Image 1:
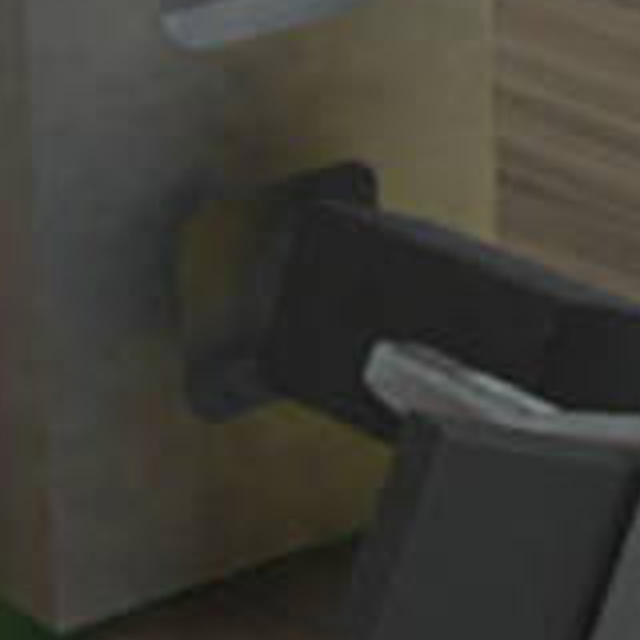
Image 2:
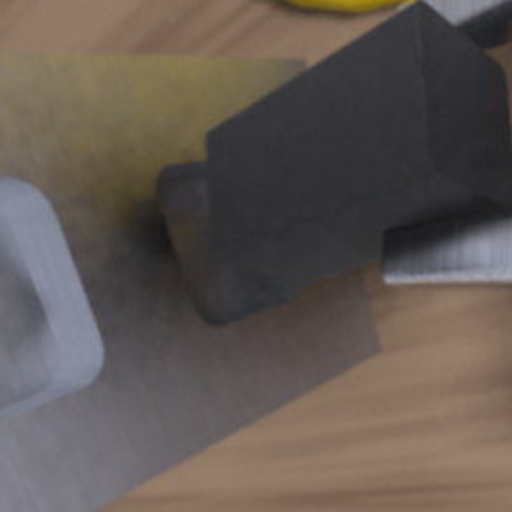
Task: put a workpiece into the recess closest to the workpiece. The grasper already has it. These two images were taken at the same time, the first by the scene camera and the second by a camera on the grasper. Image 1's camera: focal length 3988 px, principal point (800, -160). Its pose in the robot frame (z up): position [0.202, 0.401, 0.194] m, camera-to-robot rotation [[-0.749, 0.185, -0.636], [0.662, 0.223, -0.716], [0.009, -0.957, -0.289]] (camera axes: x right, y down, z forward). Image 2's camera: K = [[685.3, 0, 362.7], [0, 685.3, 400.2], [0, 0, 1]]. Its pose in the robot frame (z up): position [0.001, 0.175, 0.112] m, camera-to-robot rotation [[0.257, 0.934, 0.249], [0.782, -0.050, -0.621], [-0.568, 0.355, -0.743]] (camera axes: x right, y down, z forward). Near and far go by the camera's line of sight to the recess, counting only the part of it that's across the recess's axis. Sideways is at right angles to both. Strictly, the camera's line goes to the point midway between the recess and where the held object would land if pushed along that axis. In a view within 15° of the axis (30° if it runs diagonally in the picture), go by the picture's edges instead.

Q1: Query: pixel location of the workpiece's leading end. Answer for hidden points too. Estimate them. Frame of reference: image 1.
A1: (346, 301)

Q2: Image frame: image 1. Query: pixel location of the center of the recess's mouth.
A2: (283, 290)

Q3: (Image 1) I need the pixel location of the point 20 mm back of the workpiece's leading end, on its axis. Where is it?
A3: (484, 361)

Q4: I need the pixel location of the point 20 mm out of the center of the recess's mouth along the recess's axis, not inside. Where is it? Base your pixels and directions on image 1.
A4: (403, 354)

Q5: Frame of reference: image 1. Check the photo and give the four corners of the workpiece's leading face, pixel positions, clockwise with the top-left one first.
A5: (304, 195), (442, 220), (387, 403), (247, 385)

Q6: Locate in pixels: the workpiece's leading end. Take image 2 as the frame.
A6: (261, 210)

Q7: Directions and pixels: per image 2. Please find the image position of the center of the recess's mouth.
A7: (235, 238)

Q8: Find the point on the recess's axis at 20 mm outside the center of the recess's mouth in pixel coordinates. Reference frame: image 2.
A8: (335, 208)

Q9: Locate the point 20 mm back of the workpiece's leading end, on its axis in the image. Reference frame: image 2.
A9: (367, 161)

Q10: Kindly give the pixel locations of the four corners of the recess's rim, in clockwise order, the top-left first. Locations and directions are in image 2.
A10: (147, 167), (265, 152), (306, 294), (202, 334)

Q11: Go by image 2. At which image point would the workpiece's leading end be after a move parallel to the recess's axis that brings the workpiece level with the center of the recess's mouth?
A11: (228, 221)

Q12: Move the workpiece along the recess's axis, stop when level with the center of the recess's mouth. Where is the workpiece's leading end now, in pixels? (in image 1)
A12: (304, 279)

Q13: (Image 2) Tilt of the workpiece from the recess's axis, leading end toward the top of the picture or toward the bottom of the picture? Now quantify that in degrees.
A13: 5.0° down

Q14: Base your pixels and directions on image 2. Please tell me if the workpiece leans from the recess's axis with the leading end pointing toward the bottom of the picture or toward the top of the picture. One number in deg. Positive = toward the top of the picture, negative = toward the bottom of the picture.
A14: -5.0

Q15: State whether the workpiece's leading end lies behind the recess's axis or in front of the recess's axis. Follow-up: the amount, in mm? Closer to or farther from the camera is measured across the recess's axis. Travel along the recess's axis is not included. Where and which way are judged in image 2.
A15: 0.3 mm in front

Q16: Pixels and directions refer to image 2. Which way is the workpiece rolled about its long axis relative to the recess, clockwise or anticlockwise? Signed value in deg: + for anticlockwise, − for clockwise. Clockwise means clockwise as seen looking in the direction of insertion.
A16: -23.8

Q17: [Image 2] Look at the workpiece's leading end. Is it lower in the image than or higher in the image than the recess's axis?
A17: higher

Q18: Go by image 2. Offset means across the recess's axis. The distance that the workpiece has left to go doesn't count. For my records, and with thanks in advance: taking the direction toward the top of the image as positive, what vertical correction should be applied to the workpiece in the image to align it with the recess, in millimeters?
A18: -2.6 mm

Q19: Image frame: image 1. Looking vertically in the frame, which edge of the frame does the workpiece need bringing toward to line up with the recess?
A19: The bottom edge
